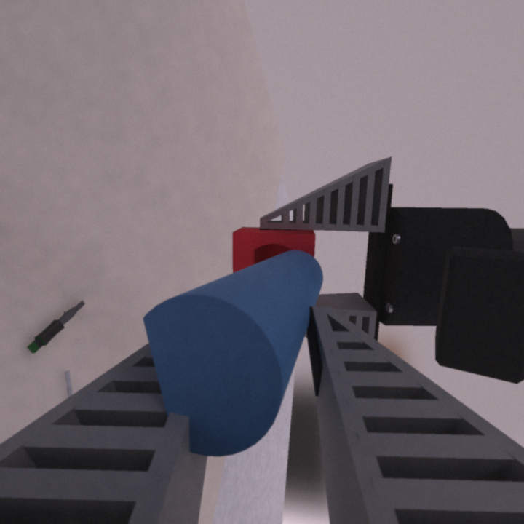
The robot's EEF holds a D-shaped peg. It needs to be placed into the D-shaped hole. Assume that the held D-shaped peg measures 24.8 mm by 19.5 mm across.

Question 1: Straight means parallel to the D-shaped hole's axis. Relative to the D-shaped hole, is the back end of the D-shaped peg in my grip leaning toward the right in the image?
No
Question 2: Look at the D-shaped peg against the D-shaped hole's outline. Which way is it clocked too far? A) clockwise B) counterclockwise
B
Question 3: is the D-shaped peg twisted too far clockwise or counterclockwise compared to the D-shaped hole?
counterclockwise
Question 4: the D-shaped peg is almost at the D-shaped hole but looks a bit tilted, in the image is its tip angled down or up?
its tip is angled down.
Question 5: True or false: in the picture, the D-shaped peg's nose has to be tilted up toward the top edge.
True
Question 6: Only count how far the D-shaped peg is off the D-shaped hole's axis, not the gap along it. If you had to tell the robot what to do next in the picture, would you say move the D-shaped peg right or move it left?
I'd say move it left.
